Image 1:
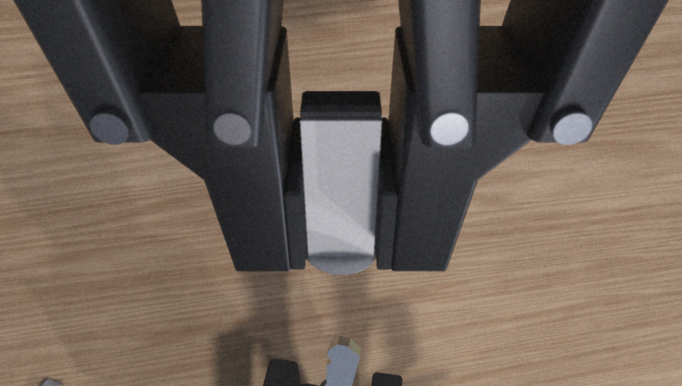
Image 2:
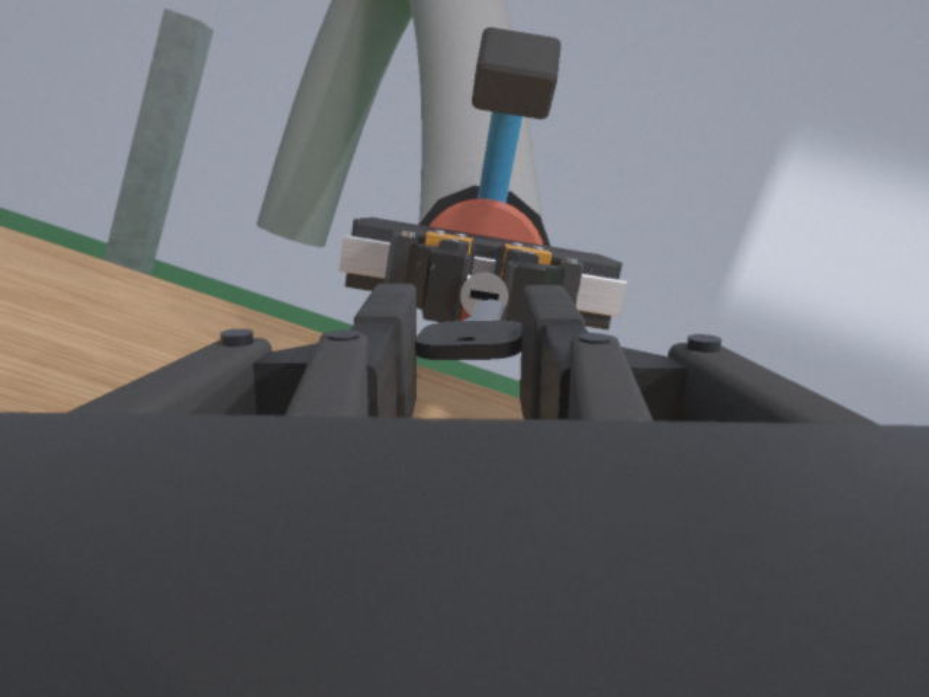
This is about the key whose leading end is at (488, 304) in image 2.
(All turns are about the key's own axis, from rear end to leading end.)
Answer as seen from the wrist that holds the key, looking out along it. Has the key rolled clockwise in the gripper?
no

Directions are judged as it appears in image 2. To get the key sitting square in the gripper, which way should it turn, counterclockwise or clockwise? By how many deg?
clockwise, 3°
